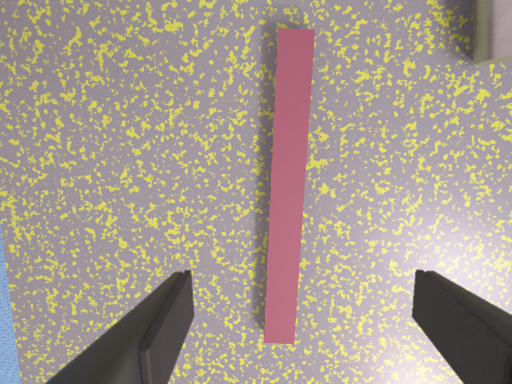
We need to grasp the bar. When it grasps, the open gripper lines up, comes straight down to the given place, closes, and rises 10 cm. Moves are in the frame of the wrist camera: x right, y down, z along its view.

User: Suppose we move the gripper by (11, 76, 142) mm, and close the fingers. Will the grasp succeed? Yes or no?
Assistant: Yes

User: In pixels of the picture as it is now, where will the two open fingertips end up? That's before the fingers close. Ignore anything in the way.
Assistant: (244, 330) and (334, 331)

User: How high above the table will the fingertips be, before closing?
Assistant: 6 mm

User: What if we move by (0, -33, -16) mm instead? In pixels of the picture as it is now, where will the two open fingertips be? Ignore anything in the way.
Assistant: (180, 191) and (444, 187)

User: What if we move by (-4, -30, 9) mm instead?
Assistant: (187, 197) and (386, 194)
